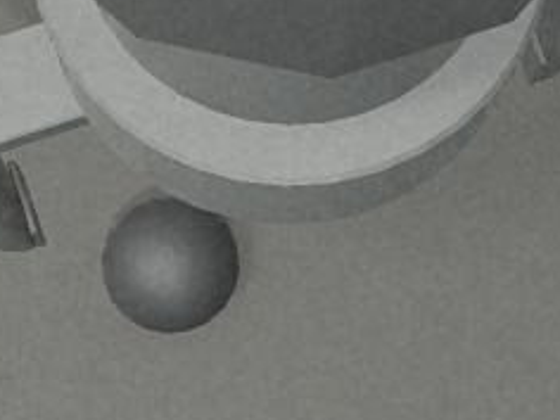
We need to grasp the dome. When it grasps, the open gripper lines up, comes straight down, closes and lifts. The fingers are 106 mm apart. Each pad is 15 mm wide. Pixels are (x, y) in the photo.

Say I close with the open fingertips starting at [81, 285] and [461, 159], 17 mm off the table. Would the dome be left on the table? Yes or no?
Yes
